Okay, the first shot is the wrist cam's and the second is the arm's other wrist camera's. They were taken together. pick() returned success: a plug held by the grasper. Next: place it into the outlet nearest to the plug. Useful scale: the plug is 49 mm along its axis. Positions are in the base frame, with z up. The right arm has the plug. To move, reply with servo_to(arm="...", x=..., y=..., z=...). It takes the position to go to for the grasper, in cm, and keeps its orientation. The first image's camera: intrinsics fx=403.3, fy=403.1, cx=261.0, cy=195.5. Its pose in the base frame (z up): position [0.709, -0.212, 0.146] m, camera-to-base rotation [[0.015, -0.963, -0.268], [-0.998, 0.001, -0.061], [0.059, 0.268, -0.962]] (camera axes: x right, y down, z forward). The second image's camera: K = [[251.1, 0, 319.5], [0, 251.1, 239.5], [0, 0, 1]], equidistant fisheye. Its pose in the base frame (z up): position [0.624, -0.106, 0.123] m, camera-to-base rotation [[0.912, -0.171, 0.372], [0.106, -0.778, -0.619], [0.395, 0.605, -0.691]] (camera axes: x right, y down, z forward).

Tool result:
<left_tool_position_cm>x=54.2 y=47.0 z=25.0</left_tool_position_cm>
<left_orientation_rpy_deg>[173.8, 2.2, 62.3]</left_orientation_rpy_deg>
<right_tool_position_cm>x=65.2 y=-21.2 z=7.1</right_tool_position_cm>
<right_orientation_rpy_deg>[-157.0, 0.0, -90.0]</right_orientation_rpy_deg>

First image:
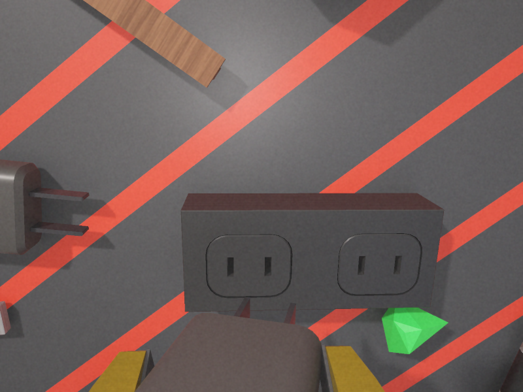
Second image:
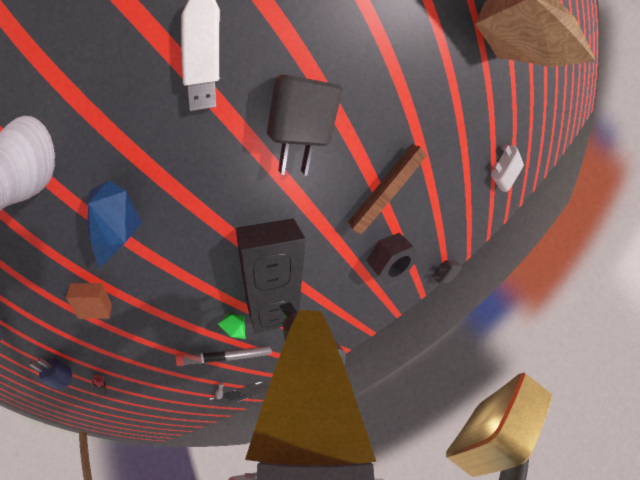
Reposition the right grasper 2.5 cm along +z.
servo_to(arm="right", x=65.2, y=-21.2, z=9.6)
